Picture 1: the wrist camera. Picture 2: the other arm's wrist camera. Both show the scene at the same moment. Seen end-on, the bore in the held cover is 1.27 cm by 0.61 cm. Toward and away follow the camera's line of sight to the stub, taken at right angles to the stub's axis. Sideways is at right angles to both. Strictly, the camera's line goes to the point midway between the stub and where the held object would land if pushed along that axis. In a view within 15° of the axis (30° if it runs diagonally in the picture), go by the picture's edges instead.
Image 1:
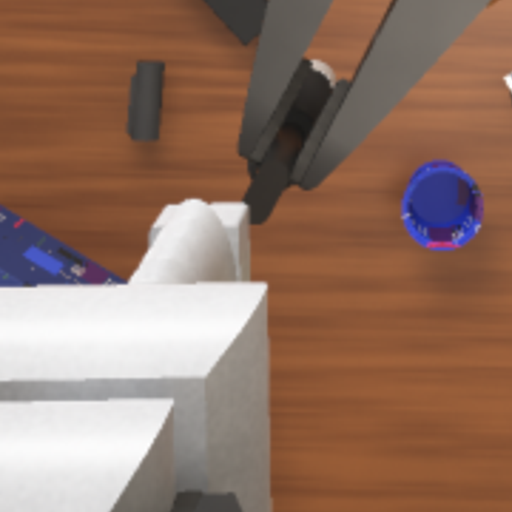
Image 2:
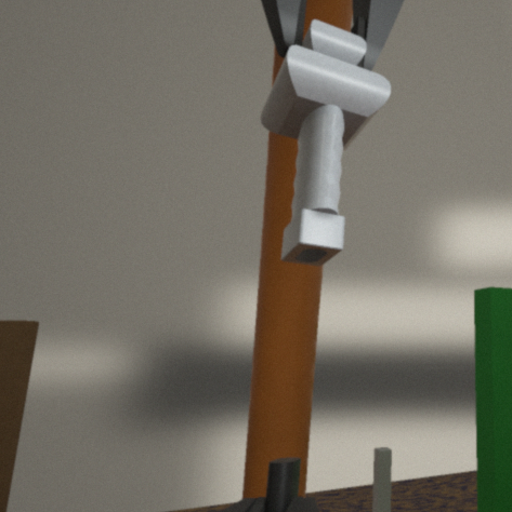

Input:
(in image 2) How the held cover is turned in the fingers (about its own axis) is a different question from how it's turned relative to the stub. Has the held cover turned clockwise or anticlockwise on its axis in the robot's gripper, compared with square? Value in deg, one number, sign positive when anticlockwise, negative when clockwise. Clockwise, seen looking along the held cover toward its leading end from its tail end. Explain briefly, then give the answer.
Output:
Across its leading end, its midline runs from (289, 252) to (332, 258)
Square in the fingers, that would run from (289, 252) to (332, 258)
So it's rolled about 0°
=> 0
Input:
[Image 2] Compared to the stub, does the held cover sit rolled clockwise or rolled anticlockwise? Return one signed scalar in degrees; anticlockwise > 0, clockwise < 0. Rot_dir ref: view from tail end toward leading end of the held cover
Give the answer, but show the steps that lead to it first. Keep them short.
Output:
Across its leading end, its midline runs from (289, 252) to (332, 258)
Matched to the stub, that would run from (289, 255) to (332, 255)
So it's rolled about 29° anticlockwise
=> 29
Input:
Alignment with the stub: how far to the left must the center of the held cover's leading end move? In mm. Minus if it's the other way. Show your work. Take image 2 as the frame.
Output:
Leading end at (311, 255), stub at (285, 460)
Gap along the axis ≈ 48.6 mm
Pushed straight on, it lands at (294, 461)
Its miss has a component of 9.4 px to the right
Scale that way ≈ 4.53 px/mm
Offset = 9.4 / 4.53 = 2.1 mm
=> 2.1
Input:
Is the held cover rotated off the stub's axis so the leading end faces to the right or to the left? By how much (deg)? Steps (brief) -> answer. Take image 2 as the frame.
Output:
Leading end at (311, 255)
50 mm back along its center line: (323, 92)
If it were straight, that would be at (323, 92)
The difference has a component of 0.0 px to the left
At about 3.54 px/mm, that's 0.0 / 3.54 = 0.0 mm
Its tail end leans asin(0.0 / 50) = 0° that way
=> 0 degrees
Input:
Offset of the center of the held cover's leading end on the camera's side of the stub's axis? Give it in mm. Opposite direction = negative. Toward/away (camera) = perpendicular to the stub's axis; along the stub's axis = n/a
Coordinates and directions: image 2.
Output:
4.8
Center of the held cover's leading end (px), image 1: (208, 269)
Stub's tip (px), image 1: (264, 192)
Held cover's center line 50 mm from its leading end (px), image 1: (112, 469)
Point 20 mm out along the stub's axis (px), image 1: (246, 233)
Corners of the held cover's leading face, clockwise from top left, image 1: (164, 204), (249, 202), (251, 334), (167, 336)
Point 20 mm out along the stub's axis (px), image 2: (293, 371)
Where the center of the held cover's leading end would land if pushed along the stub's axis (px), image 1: (259, 162)
